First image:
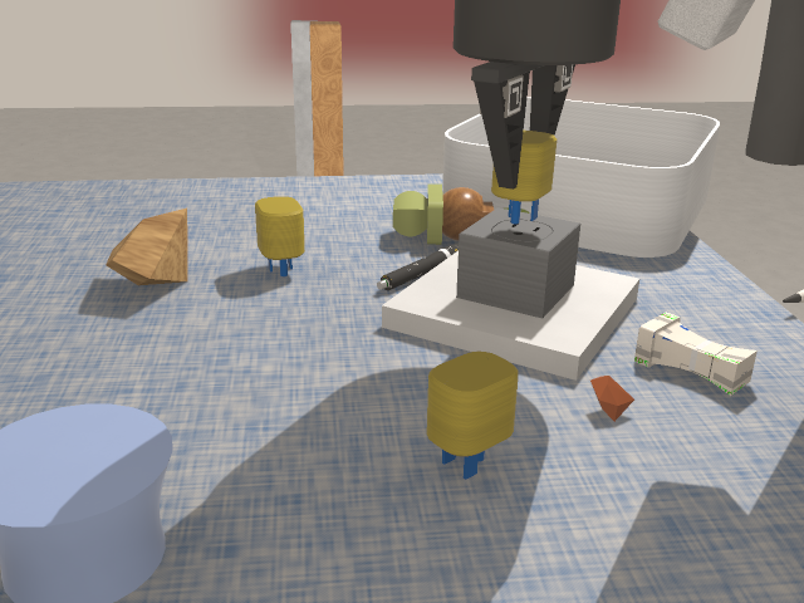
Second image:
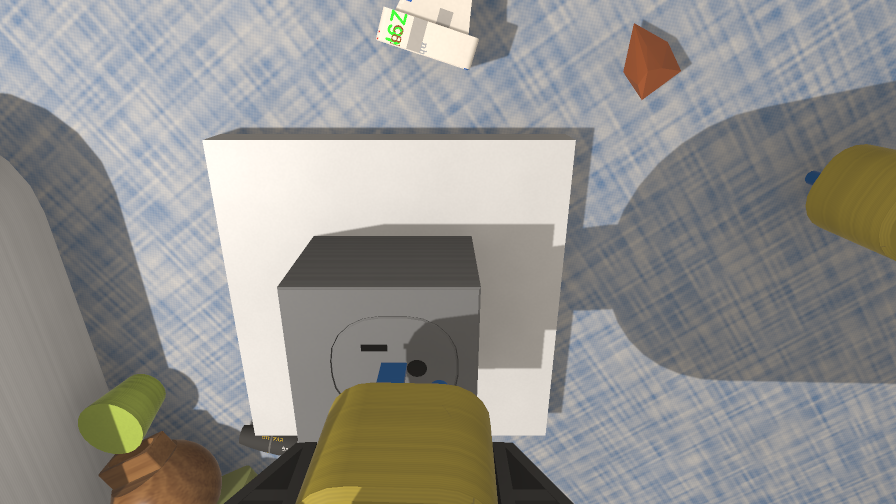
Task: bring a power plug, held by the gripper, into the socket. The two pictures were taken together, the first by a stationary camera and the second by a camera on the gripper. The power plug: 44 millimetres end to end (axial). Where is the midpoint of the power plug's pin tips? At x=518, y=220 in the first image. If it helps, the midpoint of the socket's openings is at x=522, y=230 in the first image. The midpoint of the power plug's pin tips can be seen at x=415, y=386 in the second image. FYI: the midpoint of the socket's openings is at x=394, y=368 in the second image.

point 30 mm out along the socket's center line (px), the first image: x=526, y=176
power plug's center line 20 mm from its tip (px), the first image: x=522, y=183
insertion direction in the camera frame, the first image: [-0.01, 0.91, 0.42]
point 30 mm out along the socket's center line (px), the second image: x=382, y=454
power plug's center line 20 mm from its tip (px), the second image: x=408, y=445
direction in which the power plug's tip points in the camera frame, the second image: [0.03, -0.37, 0.93]
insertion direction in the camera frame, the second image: [0.00, -0.37, 0.93]
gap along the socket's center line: 7 mm
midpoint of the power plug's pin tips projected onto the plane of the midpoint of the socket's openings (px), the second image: x=417, y=368
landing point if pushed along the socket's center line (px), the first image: x=517, y=233
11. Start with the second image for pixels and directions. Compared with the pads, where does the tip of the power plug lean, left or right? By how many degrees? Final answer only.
1.9° right
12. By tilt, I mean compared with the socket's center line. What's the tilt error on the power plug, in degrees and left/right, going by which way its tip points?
1.9° right
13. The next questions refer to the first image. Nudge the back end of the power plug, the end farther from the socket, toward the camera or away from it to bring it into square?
Toward the camera
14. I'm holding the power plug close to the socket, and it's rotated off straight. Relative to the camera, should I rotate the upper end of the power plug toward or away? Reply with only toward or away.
toward
